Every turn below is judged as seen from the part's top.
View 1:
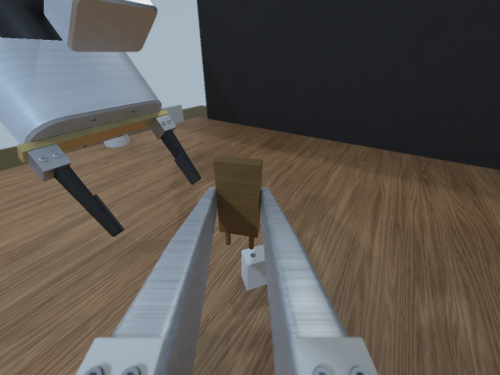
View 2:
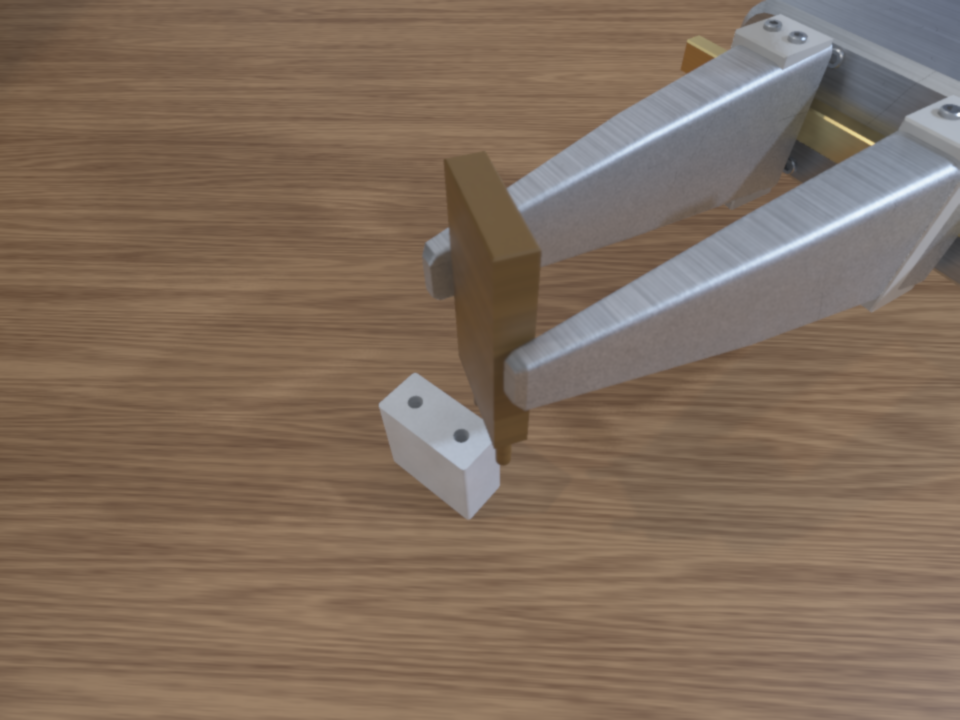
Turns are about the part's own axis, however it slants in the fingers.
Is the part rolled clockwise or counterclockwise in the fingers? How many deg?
clockwise, 13.1°
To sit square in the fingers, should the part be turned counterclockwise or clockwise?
counterclockwise
